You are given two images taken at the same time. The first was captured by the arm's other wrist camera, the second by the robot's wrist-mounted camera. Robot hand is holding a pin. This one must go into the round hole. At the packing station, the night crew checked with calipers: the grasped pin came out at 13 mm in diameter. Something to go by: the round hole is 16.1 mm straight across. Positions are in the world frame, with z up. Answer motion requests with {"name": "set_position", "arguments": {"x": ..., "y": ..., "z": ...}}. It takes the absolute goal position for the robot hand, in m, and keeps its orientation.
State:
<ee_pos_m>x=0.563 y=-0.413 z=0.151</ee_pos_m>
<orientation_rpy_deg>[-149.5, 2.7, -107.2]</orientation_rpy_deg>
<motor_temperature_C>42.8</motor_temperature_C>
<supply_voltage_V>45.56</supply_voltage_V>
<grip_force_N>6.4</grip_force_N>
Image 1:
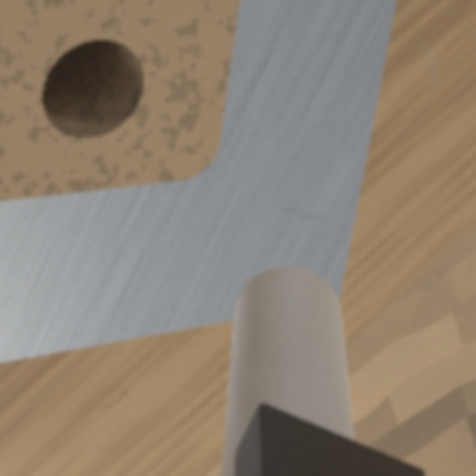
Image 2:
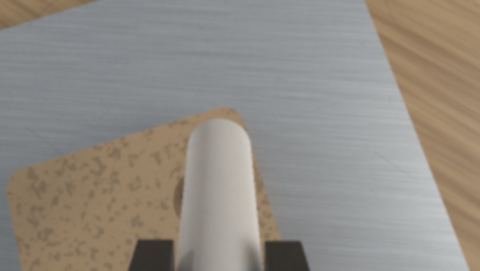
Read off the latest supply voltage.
45.56 V
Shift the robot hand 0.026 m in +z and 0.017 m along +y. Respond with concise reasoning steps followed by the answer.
Now at x=0.563 y=-0.413 z=0.151
Move by x=0.000 y=0.017 z=0.026
x: 0.563 + 0.000 = 0.563
y: -0.413 + 0.017 = -0.396
z: 0.151 + 0.026 = 0.177
Final answer: {"name": "set_position", "arguments": {"x": 0.563, "y": -0.396, "z": 0.177}}
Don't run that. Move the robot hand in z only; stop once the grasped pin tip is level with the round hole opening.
{"name": "set_position", "arguments": {"x": 0.563, "y": -0.413, "z": 0.104}}
